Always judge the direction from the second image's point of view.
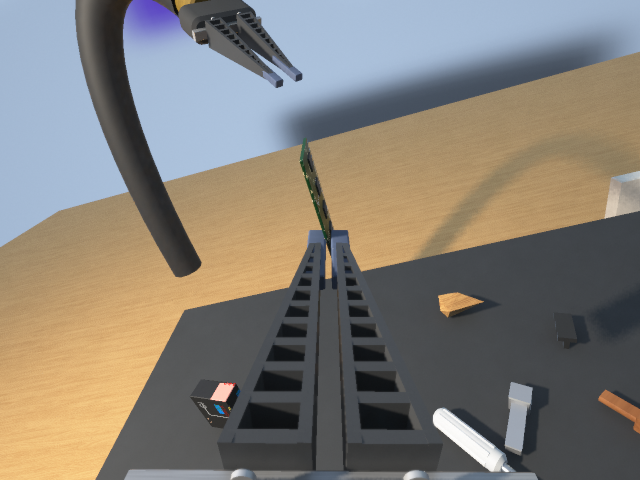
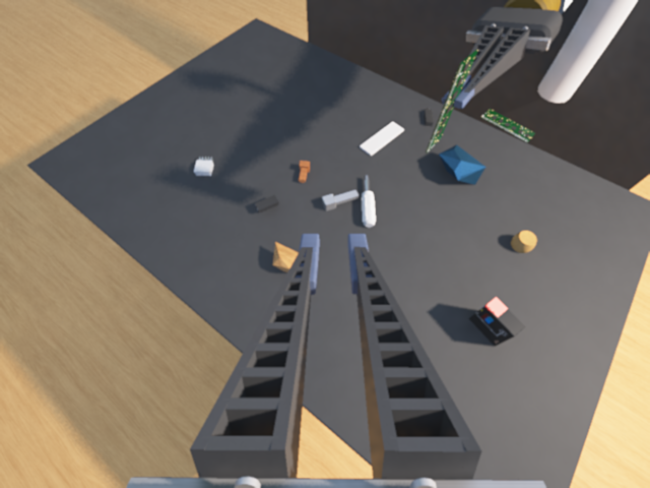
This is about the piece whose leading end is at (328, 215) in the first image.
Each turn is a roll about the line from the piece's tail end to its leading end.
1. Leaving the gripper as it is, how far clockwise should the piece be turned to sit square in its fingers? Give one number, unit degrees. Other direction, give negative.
-14
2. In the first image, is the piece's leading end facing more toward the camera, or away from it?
away
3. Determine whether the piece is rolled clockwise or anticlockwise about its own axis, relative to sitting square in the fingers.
clockwise
